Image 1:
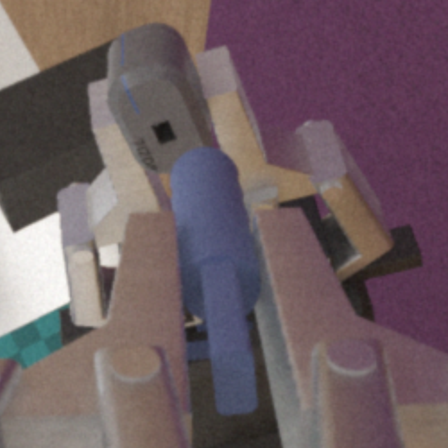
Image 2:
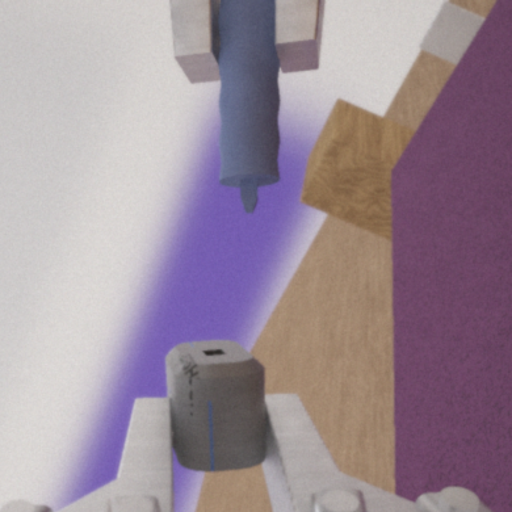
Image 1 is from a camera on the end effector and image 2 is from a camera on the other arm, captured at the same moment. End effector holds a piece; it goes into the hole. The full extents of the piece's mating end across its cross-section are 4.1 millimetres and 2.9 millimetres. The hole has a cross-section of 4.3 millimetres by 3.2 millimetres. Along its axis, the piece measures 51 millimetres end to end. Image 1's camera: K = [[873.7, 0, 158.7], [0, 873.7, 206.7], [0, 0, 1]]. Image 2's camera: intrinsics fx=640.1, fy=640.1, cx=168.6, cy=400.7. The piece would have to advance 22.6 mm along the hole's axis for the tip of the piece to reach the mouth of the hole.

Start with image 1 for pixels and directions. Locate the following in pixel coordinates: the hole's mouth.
(164, 132)
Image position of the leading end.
(202, 164)
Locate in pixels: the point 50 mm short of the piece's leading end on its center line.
(233, 376)
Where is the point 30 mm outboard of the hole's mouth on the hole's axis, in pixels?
(170, 240)
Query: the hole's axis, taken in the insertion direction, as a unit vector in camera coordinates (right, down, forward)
[-0.03, -0.62, 0.78]
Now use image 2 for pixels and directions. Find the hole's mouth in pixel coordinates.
(213, 352)
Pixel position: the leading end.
(249, 212)
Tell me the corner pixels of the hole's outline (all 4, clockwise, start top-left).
(202, 350), (220, 349), (225, 354), (207, 355)
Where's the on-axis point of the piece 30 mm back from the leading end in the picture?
(249, 27)
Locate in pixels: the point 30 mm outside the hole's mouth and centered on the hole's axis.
(207, 166)
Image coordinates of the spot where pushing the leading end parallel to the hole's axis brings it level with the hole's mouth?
(251, 341)
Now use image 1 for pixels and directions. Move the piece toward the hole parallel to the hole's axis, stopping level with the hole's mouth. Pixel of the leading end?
(193, 88)
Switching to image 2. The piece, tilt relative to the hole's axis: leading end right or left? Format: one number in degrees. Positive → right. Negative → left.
-1
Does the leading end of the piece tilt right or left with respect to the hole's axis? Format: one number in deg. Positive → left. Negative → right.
1
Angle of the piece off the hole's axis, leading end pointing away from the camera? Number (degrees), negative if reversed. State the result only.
-9
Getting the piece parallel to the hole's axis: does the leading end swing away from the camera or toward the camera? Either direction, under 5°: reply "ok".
away
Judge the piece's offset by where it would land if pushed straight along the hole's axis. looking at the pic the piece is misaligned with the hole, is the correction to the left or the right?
to the left
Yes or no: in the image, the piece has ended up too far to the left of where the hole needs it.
No
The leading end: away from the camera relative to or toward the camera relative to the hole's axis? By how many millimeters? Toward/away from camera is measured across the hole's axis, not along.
away, 8.0 mm
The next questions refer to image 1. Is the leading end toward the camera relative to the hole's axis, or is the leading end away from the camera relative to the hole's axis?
toward
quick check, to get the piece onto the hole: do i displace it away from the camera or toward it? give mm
away from the camera, 8.6 mm
